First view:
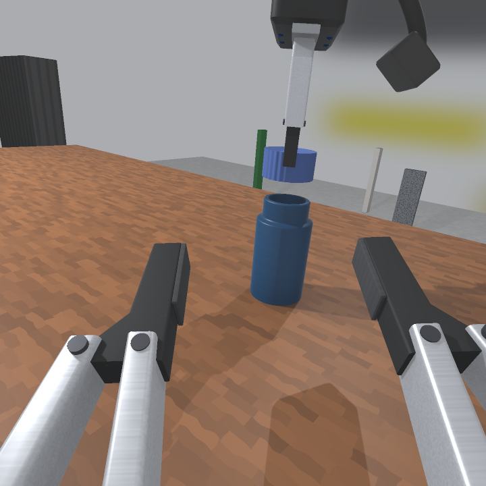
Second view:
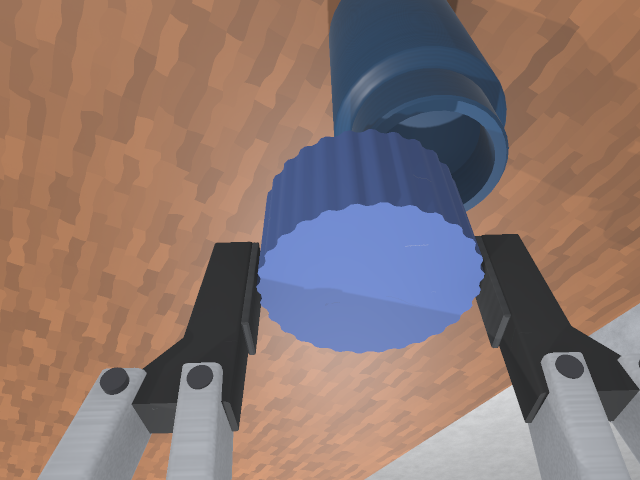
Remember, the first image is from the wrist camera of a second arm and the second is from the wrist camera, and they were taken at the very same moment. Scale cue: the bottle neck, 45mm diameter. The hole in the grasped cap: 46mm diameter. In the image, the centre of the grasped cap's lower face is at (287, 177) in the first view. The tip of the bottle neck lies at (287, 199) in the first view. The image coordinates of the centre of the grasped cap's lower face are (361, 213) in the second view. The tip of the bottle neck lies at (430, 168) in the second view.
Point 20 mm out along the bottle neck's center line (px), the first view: (289, 178)
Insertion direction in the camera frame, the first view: [-0.07, 0.93, 0.37]
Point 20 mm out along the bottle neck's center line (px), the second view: (444, 212)
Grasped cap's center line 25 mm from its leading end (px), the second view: (368, 283)
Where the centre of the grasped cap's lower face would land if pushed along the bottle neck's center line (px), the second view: (357, 177)
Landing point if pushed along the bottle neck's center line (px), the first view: (285, 193)

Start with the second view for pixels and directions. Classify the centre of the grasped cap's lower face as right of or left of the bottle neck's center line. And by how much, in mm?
Left, 21.4 mm

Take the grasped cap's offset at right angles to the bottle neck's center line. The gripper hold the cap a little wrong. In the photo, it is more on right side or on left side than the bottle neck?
Left side

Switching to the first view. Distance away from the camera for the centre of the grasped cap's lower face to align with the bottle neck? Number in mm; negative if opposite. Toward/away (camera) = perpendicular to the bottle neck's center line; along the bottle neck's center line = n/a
-21.5

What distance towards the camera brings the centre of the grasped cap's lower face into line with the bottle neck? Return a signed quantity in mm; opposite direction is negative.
+21.5
